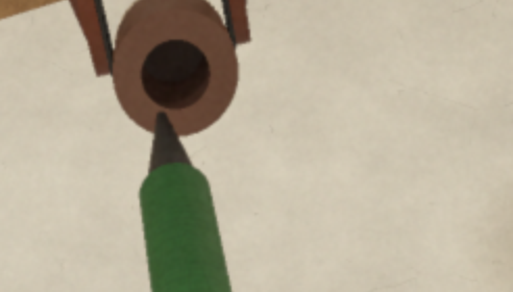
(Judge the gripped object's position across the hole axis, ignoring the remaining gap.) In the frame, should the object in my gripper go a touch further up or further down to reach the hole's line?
up
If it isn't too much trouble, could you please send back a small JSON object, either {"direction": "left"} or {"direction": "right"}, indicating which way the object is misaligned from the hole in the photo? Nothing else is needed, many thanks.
{"direction": "left"}
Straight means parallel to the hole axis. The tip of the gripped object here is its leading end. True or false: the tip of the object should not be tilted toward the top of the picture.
True
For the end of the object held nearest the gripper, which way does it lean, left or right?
right
